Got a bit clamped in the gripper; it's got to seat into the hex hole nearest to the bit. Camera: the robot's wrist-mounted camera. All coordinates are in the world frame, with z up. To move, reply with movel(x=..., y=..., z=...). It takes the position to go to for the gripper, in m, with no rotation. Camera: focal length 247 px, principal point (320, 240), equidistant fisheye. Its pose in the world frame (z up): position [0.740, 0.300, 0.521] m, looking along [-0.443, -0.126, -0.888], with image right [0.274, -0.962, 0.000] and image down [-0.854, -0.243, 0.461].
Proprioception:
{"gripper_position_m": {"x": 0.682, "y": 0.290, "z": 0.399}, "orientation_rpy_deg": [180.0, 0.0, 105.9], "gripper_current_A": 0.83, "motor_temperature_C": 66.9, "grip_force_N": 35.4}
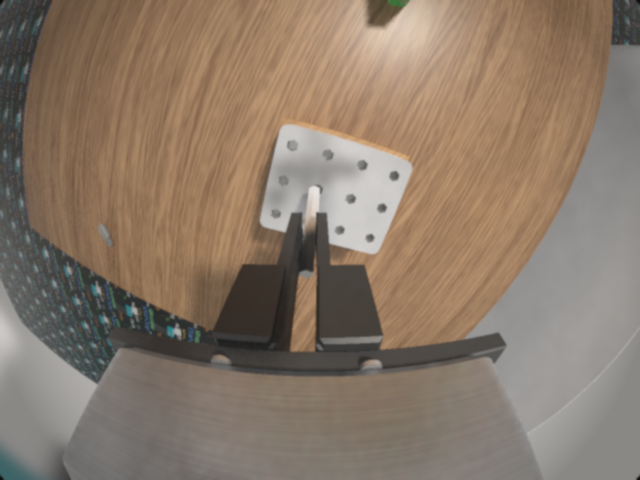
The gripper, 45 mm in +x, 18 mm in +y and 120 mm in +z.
movel(x=0.727, y=0.308, z=0.519)
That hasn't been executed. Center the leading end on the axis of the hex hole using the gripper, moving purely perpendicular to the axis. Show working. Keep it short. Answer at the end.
Now at {"x": 0.682, "y": 0.290, "z": 0.399}
Move by {"x": -0.002, "y": -0.003, "z": 0.000}
x: 0.682 - 0.002 = 0.680
y: 0.290 - 0.003 = 0.287
z: 0.399 + 0.000 = 0.399
So: movel(x=0.680, y=0.287, z=0.399)
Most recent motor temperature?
66.9 C
